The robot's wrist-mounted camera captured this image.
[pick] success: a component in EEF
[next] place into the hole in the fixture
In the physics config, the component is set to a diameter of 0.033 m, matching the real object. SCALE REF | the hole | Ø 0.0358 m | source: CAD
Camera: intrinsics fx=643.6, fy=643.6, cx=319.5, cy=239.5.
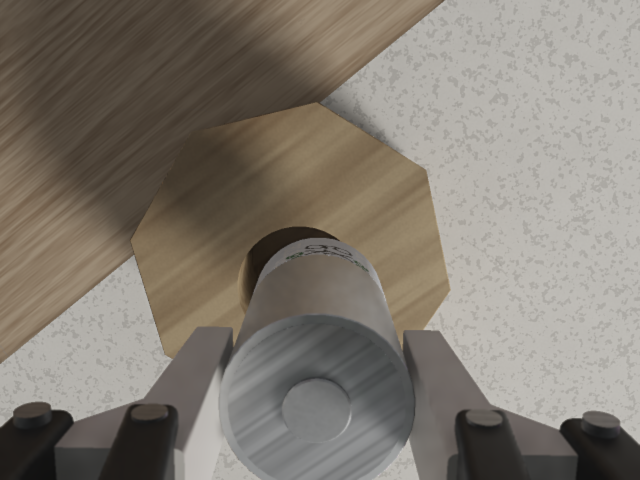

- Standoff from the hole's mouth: 16.8 mm

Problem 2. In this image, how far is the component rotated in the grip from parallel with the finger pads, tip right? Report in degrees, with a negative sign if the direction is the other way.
0
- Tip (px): [318, 299]

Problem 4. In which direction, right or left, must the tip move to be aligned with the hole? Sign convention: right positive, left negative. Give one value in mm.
-5.3

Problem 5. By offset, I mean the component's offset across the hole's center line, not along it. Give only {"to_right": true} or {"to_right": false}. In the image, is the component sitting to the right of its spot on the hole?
{"to_right": true}
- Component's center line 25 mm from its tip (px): [318, 333]
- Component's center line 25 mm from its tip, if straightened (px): [318, 333]
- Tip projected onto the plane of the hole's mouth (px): [318, 282]
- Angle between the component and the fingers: 0 degrees
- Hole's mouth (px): [299, 287]

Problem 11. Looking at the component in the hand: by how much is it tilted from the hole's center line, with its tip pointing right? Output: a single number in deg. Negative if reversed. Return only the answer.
0
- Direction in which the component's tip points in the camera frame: [0.00, -0.21, 0.98]

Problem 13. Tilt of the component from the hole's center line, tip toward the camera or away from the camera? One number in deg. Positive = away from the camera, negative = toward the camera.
0

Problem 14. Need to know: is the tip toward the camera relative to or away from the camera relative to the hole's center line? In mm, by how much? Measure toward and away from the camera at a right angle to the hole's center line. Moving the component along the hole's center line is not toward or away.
2.1 mm toward
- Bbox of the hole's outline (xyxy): [237, 226, 362, 346]
